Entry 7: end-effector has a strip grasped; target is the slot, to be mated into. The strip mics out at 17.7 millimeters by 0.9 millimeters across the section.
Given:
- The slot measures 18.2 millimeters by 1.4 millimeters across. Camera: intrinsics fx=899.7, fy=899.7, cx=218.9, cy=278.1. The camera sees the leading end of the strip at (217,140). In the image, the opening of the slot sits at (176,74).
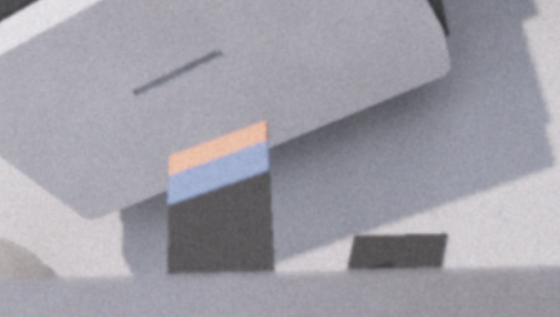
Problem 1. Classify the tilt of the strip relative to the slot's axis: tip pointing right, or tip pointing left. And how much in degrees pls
right, 1 degree
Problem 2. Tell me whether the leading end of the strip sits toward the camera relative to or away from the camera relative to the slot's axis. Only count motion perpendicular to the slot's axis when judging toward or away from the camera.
toward
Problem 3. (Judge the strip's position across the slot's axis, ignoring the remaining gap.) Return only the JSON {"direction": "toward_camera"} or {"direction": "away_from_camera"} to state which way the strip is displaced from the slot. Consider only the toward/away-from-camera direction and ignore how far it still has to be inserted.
{"direction": "toward_camera"}
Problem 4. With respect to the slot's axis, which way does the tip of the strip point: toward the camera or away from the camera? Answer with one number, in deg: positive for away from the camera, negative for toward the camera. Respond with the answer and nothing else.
+2
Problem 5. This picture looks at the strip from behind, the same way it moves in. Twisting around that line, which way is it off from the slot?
Clockwise.
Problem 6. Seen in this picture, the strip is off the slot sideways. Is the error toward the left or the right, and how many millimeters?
Toward the right, 6.5 mm
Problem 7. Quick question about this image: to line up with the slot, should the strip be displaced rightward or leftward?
It should be displaced leftward.
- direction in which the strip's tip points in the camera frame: [-0.01, -0.84, 0.54]
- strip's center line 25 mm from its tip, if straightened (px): (222,272)
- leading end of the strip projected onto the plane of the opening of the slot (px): (214,66)
